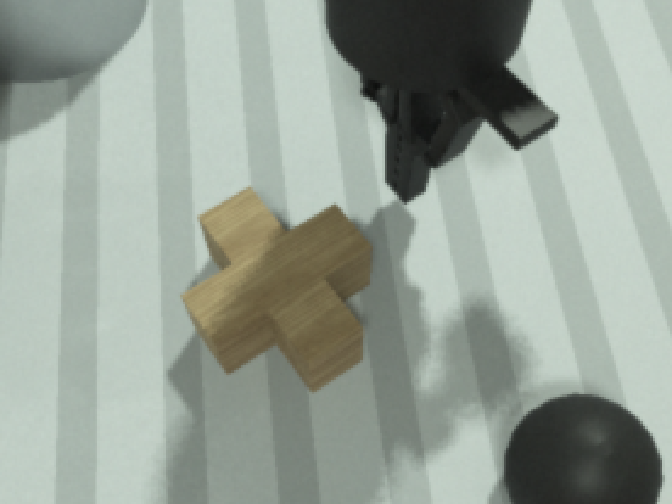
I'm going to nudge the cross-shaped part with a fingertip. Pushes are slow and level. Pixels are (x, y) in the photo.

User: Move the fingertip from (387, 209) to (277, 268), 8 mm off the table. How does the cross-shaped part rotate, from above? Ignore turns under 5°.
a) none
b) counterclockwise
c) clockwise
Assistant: b
